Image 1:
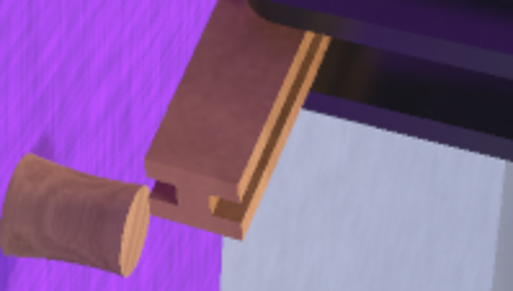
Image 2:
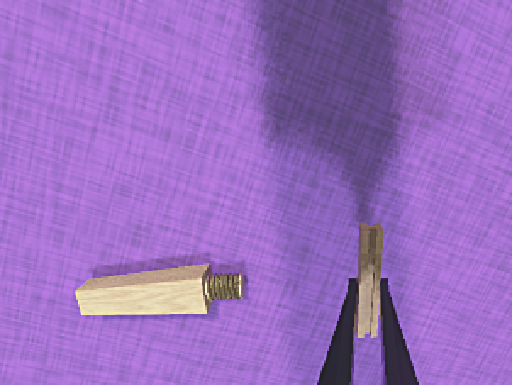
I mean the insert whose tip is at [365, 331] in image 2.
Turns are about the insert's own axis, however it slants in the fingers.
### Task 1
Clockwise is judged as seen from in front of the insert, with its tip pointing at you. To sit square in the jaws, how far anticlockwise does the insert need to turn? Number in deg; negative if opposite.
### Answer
8
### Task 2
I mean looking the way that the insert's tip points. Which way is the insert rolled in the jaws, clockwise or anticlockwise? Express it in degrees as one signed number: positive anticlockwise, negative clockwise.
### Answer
8
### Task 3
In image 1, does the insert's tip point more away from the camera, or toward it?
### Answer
Toward
